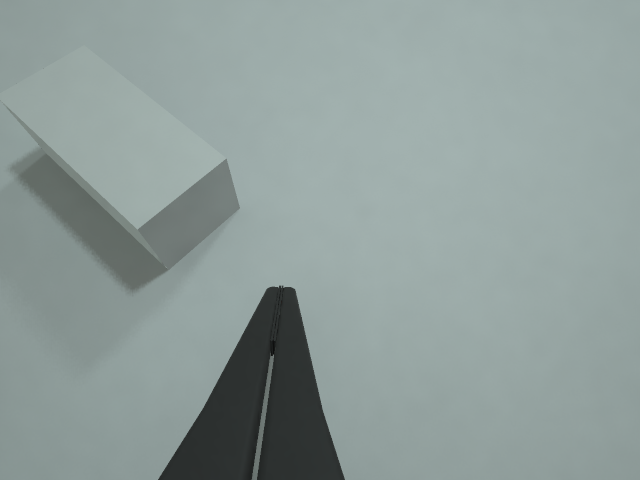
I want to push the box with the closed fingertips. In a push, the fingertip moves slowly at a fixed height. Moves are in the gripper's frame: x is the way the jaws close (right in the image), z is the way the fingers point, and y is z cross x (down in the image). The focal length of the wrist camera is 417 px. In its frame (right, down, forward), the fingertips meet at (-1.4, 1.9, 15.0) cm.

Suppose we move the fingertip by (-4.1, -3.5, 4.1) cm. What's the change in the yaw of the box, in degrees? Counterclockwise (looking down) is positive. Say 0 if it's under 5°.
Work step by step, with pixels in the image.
The push goes from (281, 292) to (189, 167).
In the image, it goes mostly up.
The center of mass is at (125, 155). Projected to the push's height, it's at (128, 160).
The push's line passes right of the center of mass.
Pushing up, right of the center of mass, turns it counterclockwise.
Answer: 11
